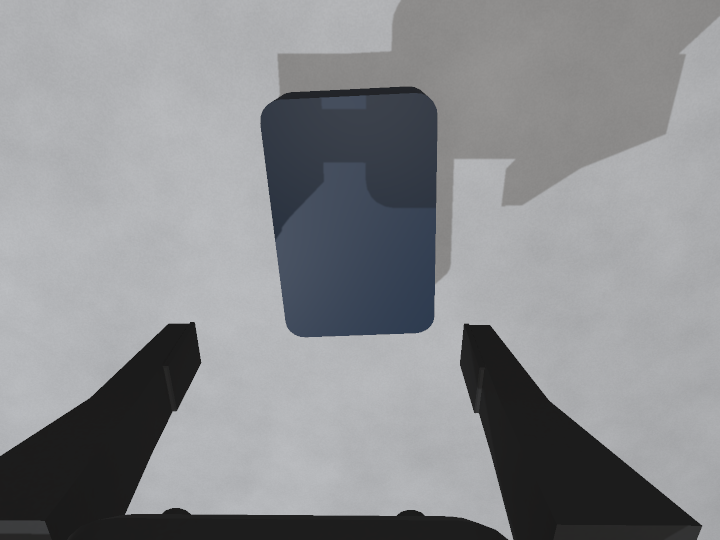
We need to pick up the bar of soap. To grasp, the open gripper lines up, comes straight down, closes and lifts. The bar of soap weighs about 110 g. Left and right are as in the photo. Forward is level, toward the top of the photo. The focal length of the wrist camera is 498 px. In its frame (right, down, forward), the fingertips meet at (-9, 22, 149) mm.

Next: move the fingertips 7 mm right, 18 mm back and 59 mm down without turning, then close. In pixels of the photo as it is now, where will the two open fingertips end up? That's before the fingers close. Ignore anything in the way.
(264, 301) and (450, 302)

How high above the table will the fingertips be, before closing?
9 mm

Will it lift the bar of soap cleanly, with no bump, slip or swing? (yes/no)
yes

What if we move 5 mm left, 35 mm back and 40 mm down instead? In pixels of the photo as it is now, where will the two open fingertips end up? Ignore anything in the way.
(227, 362) and (423, 363)

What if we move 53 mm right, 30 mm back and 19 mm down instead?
(372, 384) and (593, 386)

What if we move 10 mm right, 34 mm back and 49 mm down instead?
(269, 348) and (458, 349)

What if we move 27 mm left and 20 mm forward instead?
(94, 282) and (372, 283)

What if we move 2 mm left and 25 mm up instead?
(161, 396) and (470, 398)

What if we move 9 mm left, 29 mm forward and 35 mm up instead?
(88, 319) and (461, 320)

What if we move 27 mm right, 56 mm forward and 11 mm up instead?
(266, 163) and (605, 164)

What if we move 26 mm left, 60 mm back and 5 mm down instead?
(152, 476) and (372, 477)
